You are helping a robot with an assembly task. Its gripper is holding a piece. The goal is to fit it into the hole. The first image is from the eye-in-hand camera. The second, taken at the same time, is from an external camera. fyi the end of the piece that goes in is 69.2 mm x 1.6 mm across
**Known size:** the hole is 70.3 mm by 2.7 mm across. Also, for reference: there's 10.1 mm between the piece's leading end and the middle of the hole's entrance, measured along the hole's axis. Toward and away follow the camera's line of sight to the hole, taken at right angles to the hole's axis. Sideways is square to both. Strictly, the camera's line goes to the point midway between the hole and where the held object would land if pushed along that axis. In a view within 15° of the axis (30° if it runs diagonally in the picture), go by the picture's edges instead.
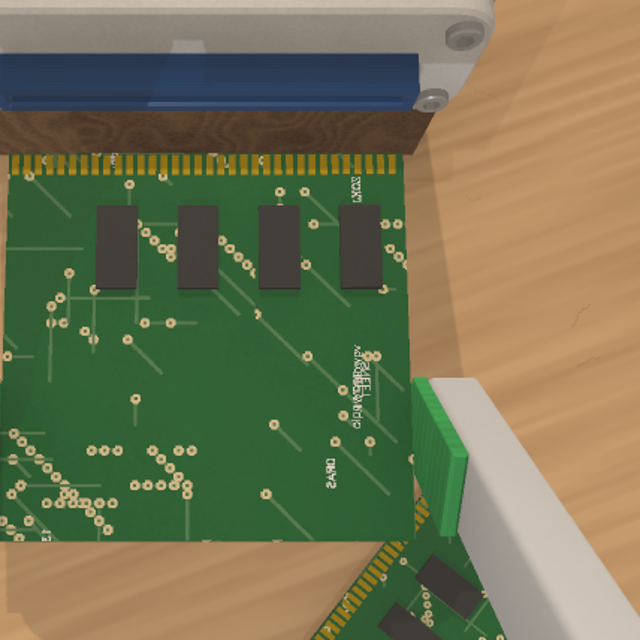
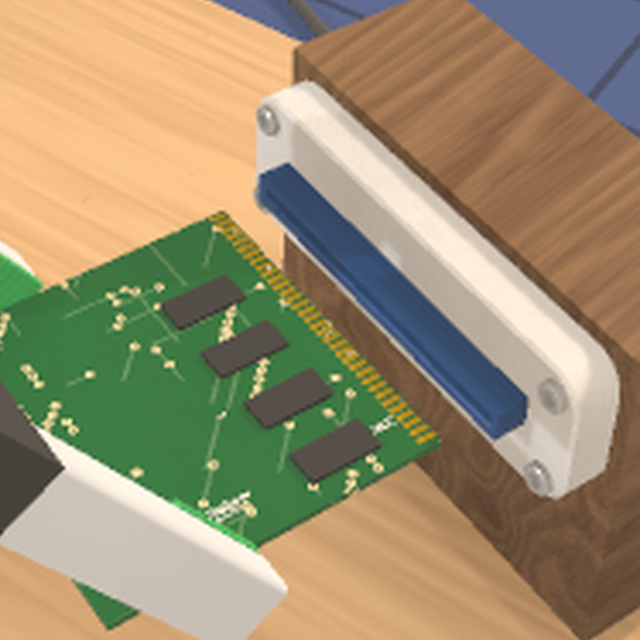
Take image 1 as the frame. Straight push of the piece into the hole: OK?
Yes. It's lined up and straight, so guide it straight in.
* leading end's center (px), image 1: [206, 154]
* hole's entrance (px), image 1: [206, 101]
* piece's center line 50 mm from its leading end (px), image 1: [206, 436]
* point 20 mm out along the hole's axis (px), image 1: [206, 208]
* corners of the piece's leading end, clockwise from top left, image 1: [16, 152], [395, 152], [393, 156], [18, 156]
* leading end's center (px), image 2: [326, 320]
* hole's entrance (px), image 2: [369, 299]
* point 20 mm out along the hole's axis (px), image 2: [282, 342]
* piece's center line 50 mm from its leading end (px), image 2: [93, 436]
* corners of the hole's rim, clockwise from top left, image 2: [265, 188], [488, 414], [487, 424], [265, 198]
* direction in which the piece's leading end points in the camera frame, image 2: [0.82, -0.31, 0.49]
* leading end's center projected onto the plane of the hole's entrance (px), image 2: [369, 298]
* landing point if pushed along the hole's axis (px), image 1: [206, 100]
